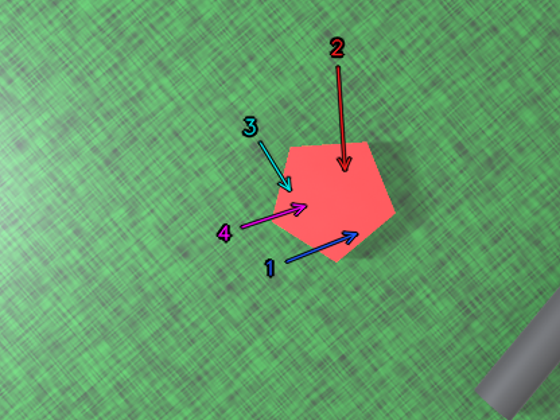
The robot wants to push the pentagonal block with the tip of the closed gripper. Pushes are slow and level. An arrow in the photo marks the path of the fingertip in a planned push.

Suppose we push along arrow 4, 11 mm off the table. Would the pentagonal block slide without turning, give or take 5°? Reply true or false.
true
